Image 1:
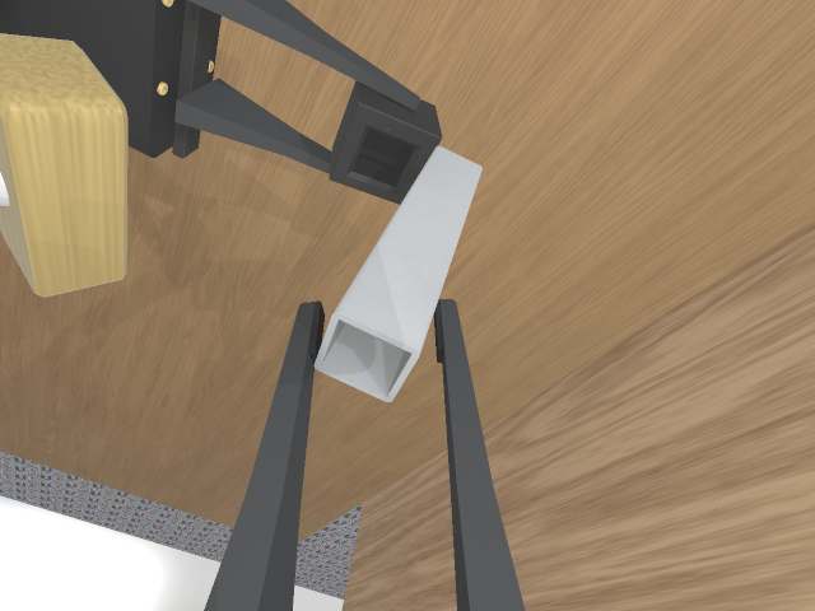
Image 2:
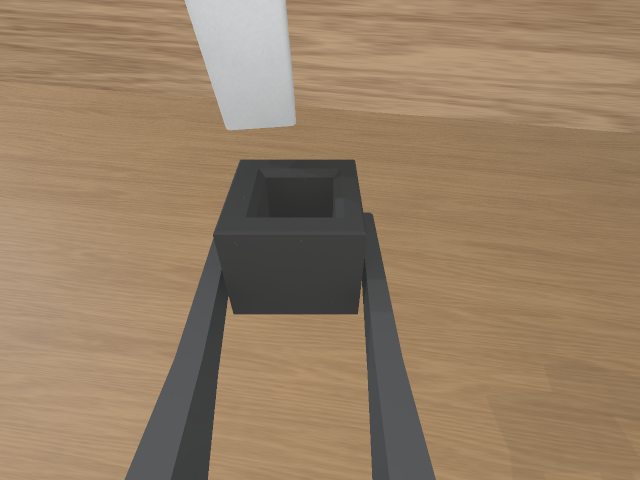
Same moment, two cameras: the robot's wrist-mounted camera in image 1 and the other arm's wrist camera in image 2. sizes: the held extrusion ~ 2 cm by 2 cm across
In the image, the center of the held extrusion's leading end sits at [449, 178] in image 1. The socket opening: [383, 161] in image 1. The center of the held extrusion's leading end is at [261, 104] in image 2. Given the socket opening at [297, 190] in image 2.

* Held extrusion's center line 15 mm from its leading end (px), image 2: [251, 56]

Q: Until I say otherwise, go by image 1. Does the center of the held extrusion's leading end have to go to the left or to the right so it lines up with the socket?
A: Left

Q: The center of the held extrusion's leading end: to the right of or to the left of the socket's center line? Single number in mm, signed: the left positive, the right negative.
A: -26.2
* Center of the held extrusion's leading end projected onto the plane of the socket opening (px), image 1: [445, 159]
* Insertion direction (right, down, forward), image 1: [-0.06, -0.74, 0.68]

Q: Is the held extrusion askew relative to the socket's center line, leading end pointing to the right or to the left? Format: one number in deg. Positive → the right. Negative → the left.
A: 16

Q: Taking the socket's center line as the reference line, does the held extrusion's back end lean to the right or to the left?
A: Left
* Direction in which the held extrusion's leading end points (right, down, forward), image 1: [0.25, -0.60, 0.76]
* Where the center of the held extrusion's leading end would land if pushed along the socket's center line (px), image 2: [266, 150]

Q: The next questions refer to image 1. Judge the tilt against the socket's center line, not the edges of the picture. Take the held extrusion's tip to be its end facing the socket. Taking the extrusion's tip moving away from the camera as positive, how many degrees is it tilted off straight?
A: 12°

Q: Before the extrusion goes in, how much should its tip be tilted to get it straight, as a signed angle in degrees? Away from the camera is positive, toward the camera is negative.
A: -12°

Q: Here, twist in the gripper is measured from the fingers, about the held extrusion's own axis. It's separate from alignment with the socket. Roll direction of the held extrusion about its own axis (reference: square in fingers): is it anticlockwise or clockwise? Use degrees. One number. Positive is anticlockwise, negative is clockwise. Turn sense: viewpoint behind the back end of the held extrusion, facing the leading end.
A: -22
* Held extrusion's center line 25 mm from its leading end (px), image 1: [437, 205]
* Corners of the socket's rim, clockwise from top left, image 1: [368, 130], [415, 149], [395, 189], [351, 173]
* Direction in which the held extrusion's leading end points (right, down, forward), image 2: [0.01, 0.49, 0.87]
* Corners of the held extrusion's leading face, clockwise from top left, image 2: [228, 84], [293, 80], [296, 125], [225, 130]
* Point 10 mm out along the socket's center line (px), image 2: [295, 157]
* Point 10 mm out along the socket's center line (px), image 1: [383, 174]

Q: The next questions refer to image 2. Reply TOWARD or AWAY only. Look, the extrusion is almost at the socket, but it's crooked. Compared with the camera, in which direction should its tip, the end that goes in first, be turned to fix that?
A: TOWARD
